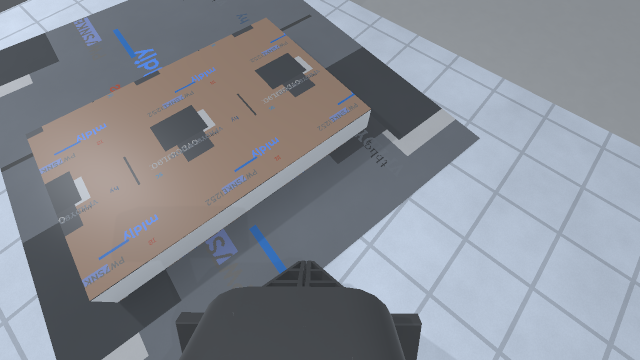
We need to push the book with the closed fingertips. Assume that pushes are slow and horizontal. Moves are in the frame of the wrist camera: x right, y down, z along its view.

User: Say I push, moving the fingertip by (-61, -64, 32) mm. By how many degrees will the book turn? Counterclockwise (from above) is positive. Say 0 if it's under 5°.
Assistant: 0

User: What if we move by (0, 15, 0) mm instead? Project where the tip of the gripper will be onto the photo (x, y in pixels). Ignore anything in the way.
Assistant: (306, 290)

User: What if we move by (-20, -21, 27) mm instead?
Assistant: (279, 223)
